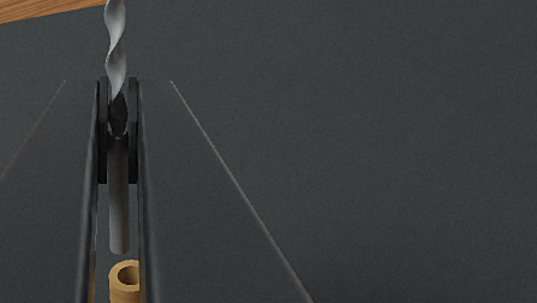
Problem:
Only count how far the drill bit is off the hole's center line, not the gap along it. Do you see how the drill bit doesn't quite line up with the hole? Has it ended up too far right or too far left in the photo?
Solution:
It's ended up too far left.

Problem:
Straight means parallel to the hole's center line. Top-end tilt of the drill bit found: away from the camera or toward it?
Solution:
The top end is tilted 3° away from the camera.

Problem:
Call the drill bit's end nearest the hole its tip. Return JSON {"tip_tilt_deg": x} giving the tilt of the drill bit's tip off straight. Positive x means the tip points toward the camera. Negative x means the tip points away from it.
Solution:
{"tip_tilt_deg": 3}
